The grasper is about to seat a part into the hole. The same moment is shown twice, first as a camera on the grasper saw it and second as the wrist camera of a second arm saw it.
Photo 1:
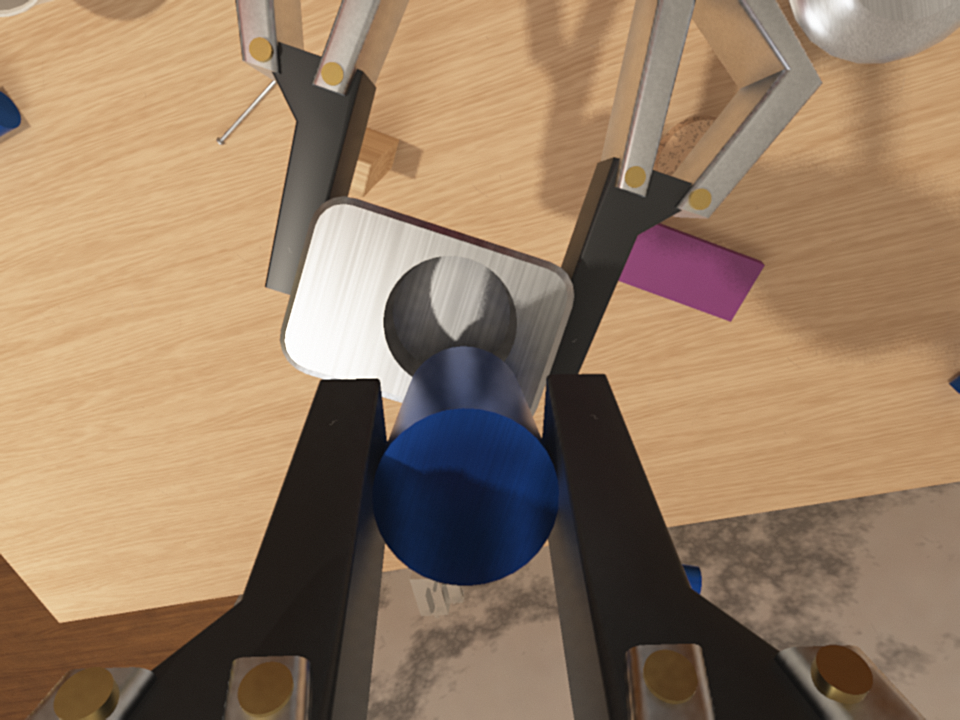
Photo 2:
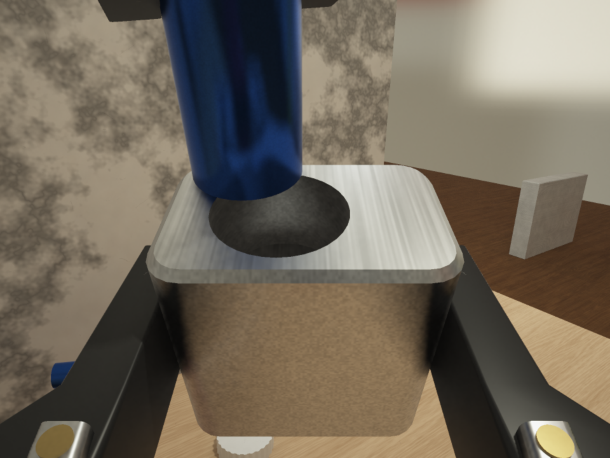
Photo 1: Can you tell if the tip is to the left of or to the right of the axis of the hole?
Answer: Right
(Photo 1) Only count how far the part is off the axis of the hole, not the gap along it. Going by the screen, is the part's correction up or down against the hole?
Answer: The correction is up on the screen.
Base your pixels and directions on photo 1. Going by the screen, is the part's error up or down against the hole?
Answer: The error is down on the screen.
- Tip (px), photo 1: (464, 404)
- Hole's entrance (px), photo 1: (450, 323)
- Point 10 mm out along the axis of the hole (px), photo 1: (449, 329)
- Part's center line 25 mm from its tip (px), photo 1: (464, 438)
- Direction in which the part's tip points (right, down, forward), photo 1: [-0.03, -0.17, 0.99]
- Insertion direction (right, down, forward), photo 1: [-0.03, -0.17, 0.99]
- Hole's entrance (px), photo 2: (279, 210)
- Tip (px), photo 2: (248, 169)
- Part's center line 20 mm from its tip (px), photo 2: (239, 80)
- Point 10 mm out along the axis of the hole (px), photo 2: (277, 165)
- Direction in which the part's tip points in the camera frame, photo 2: [0.00, 0.78, 0.62]
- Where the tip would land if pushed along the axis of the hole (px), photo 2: (248, 170)
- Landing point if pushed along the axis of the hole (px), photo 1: (464, 403)
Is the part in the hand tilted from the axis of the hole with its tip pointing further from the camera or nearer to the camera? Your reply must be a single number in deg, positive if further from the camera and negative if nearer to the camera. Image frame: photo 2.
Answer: 0
